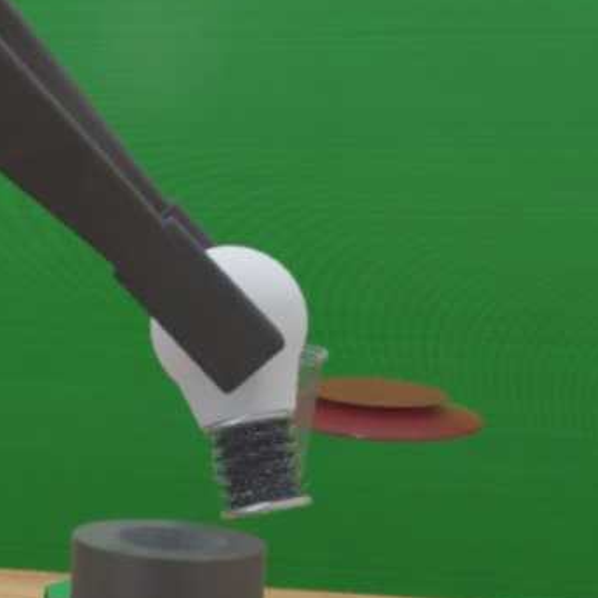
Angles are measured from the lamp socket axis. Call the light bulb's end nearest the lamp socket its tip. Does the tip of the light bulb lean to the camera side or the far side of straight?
It leans to the camera side, by 11.2°.

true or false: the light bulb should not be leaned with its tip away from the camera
false

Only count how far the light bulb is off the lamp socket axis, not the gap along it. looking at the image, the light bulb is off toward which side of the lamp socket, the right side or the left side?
the right side

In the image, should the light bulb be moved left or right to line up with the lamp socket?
Left

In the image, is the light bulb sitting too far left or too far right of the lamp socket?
Right

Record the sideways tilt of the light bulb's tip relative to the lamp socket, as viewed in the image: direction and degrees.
Right, 14.5°

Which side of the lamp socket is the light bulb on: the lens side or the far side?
the far side

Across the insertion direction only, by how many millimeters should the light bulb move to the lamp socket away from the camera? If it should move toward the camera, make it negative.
-14.2 mm
